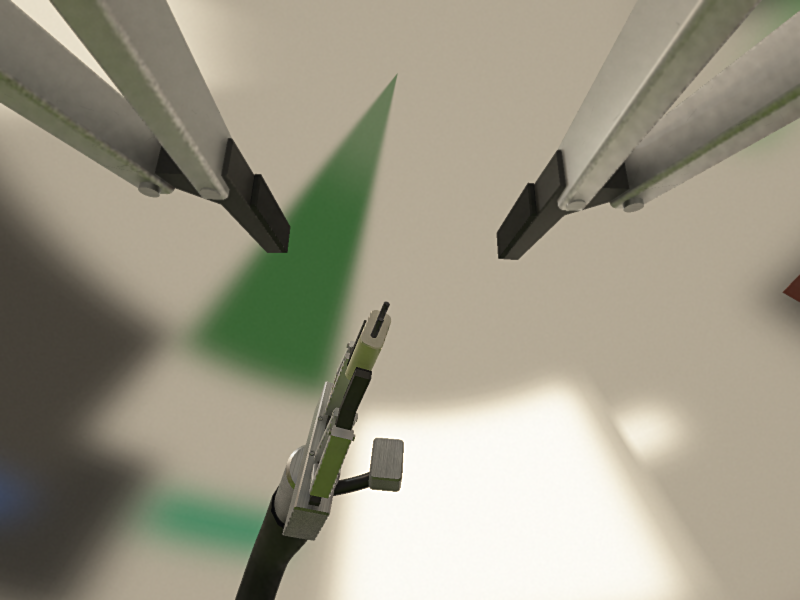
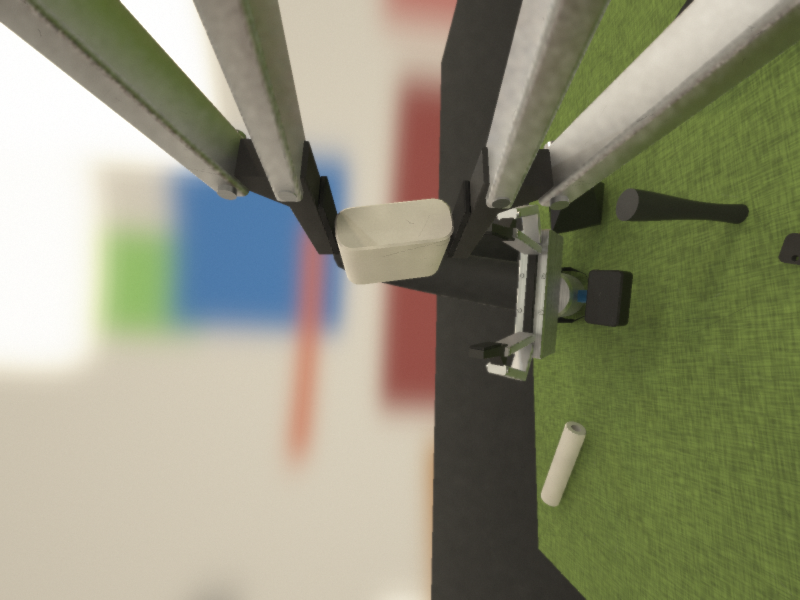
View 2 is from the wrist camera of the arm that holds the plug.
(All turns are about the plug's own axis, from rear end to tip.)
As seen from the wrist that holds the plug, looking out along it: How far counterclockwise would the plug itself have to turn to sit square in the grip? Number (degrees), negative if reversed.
-9
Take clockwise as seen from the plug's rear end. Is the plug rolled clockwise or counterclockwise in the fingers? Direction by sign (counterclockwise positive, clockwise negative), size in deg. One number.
9
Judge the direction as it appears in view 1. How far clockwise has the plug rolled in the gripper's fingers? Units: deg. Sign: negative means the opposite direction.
9
